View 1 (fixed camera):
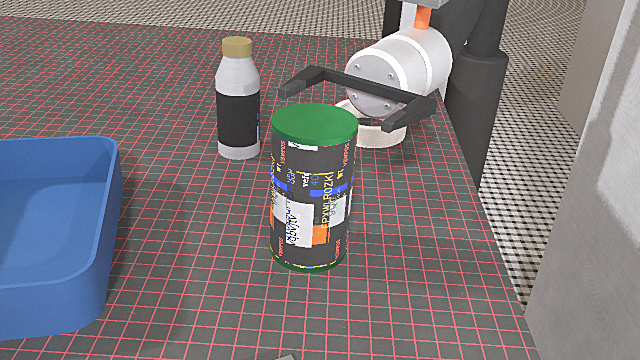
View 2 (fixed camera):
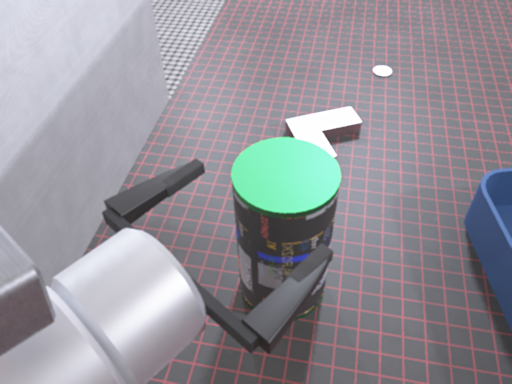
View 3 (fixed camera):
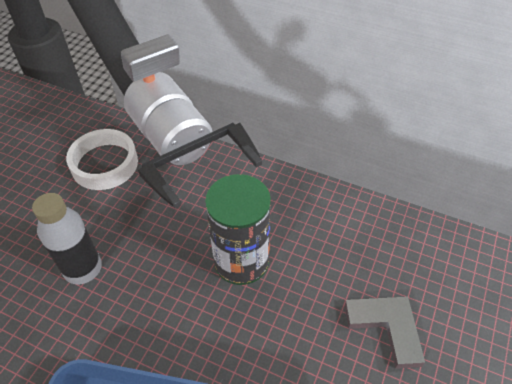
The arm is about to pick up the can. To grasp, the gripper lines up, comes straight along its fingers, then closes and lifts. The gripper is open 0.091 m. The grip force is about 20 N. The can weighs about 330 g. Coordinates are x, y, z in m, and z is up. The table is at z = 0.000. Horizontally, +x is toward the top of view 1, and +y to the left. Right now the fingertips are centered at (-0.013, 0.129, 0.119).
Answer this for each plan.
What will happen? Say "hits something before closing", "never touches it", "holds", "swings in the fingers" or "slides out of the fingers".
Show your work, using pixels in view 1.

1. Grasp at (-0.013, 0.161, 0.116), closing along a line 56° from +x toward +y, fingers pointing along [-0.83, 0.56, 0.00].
Open fingertips: (247, 96) and (338, 127)
Their height above the table: 0.116 m
Way in: a finger hits the can at (351, 123).
Answer: hits something before closing
